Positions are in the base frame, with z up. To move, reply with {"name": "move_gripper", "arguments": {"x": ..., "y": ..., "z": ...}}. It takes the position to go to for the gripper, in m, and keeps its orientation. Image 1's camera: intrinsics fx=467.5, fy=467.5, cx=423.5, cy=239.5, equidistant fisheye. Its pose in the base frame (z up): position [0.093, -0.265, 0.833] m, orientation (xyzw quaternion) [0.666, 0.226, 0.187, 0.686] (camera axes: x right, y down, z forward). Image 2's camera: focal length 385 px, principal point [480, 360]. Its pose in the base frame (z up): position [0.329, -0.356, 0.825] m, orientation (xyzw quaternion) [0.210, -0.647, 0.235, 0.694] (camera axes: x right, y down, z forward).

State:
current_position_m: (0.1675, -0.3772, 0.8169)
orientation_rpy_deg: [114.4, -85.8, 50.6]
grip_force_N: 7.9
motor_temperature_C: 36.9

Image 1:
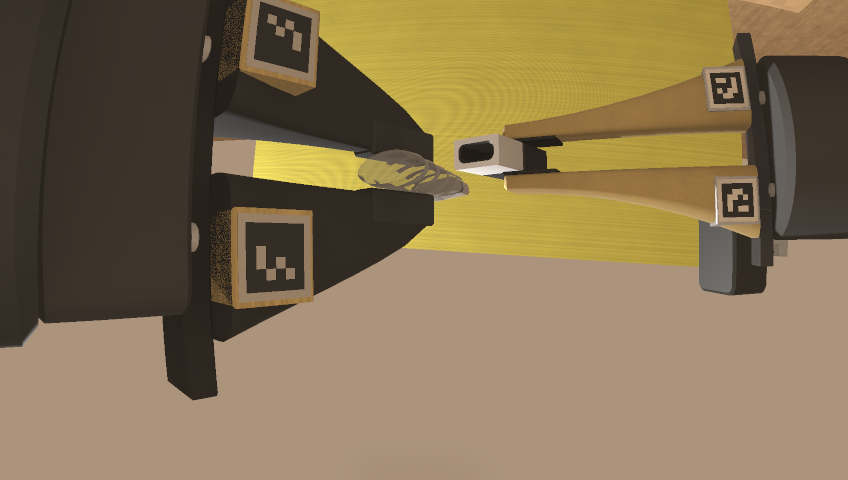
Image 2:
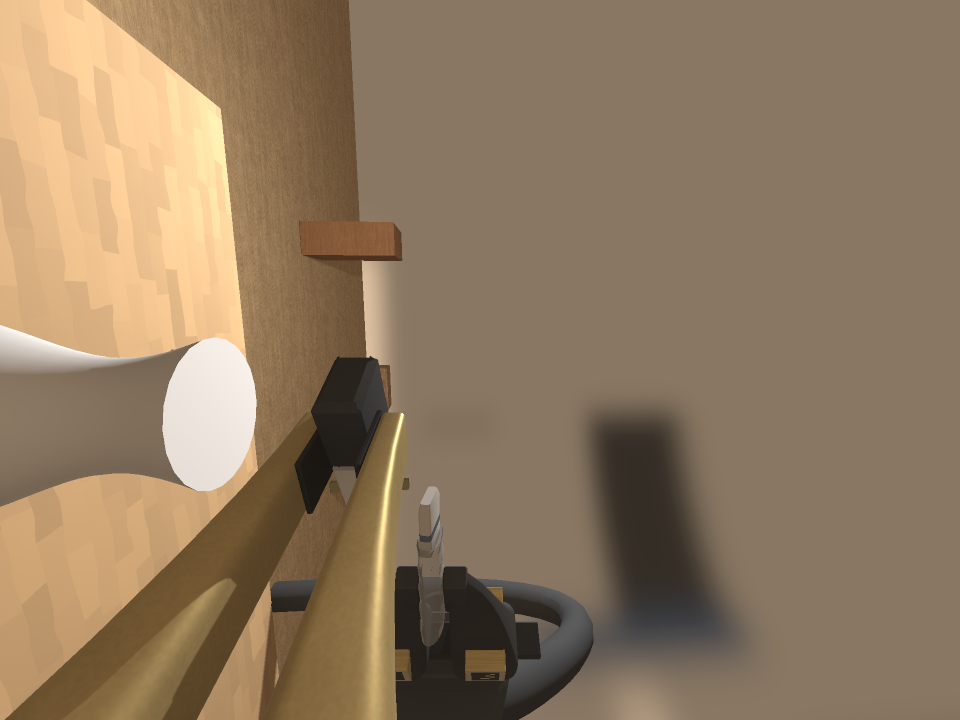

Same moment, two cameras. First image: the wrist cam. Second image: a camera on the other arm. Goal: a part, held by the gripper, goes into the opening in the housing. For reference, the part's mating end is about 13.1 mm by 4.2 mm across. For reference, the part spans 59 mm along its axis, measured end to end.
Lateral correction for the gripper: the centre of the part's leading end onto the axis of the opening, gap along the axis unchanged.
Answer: {"name": "move_gripper", "arguments": {"x": 0.1671, "y": -0.3766, "z": 0.8001}}
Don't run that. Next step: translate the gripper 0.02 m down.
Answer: {"name": "move_gripper", "arguments": {"x": 0.1675, "y": -0.3772, "z": 0.7969}}
